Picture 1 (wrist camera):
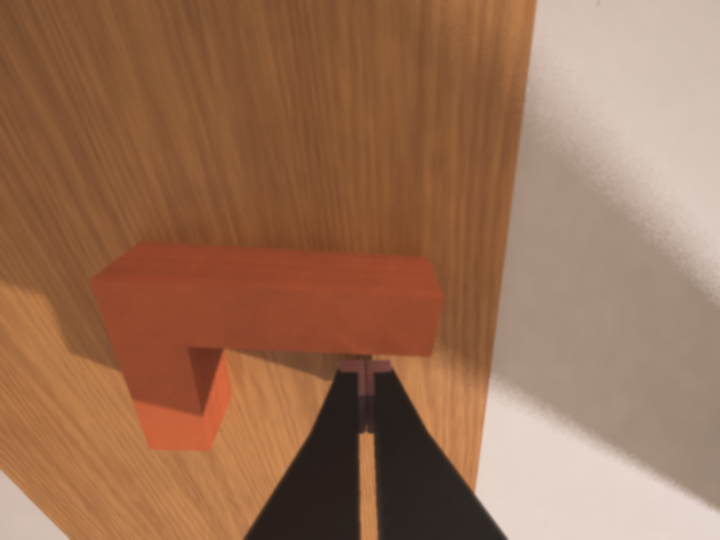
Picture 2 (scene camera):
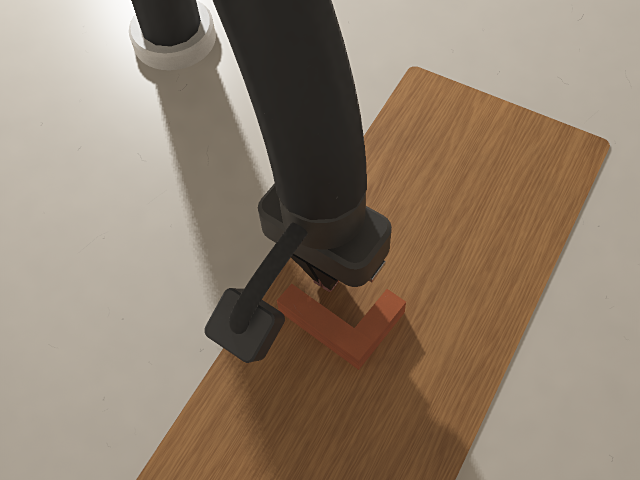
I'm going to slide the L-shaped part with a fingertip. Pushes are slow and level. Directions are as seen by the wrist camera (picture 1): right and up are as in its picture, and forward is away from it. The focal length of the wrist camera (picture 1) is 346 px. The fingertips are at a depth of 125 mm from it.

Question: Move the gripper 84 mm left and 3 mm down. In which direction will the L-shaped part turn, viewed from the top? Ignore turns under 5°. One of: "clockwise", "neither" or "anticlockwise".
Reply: clockwise

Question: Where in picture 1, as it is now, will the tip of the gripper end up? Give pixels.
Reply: [132, 387]

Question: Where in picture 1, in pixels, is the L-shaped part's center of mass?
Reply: [244, 326]

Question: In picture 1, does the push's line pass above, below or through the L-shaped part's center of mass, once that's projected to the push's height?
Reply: Below it
